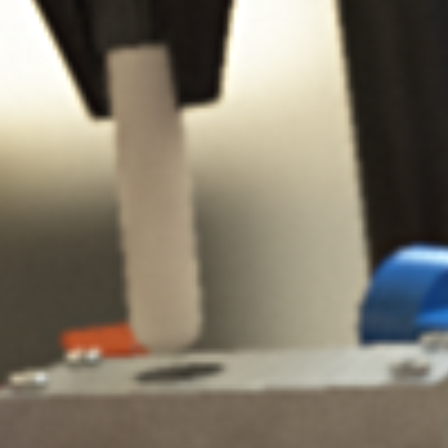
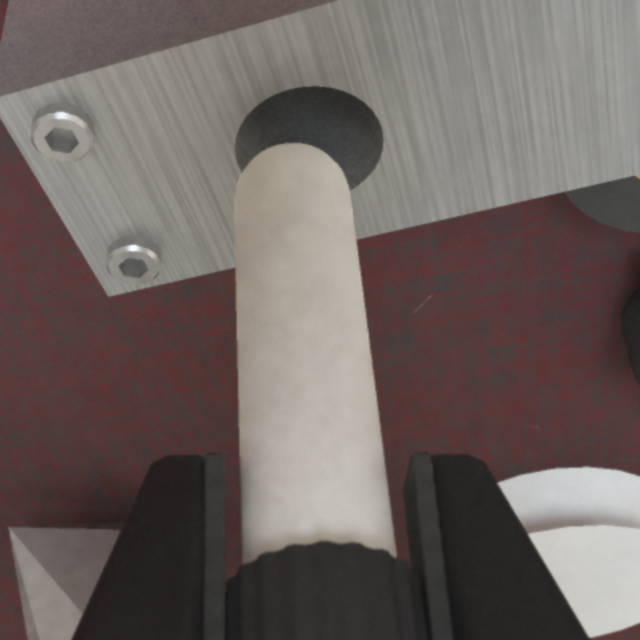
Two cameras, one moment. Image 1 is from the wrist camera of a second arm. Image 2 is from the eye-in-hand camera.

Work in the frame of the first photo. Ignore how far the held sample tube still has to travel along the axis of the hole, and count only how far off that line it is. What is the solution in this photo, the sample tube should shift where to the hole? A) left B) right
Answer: B

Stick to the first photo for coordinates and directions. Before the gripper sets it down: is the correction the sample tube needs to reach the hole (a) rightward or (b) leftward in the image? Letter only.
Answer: a

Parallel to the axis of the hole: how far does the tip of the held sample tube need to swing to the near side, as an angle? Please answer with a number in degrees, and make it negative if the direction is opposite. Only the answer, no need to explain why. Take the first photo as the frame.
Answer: -2

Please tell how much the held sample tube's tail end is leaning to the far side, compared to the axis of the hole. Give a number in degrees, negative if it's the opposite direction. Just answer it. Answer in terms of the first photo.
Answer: +2

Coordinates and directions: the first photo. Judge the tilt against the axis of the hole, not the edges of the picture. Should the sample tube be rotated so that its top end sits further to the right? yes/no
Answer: no

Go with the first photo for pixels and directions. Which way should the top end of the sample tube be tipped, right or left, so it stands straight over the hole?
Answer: It should be tipped left.

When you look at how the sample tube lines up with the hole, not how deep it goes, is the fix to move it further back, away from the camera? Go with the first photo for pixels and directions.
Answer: No
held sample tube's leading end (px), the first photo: (168, 354)
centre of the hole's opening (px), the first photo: (179, 372)
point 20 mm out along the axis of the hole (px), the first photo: (165, 250)
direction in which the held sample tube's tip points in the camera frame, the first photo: [0.09, 0.99, 0.06]
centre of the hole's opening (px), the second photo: (308, 147)
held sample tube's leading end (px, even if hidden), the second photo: (289, 166)
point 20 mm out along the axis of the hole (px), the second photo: (320, 290)
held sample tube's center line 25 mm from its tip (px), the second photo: (303, 347)
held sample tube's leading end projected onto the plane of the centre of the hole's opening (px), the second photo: (288, 146)
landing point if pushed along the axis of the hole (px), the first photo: (170, 372)

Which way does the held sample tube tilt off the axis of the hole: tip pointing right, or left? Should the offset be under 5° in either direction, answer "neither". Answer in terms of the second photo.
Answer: neither
